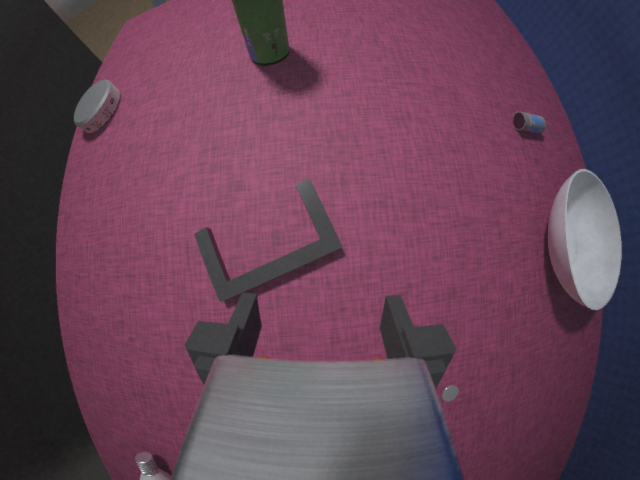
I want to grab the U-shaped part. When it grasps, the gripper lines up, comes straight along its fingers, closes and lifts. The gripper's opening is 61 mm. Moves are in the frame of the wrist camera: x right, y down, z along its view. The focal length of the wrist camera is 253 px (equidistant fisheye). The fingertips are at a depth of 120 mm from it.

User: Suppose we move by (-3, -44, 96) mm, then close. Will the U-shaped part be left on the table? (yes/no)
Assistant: yes

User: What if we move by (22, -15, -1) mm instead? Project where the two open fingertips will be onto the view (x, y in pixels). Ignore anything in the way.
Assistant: (302, 280) and (424, 280)

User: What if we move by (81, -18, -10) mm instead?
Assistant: (429, 275) and (520, 271)
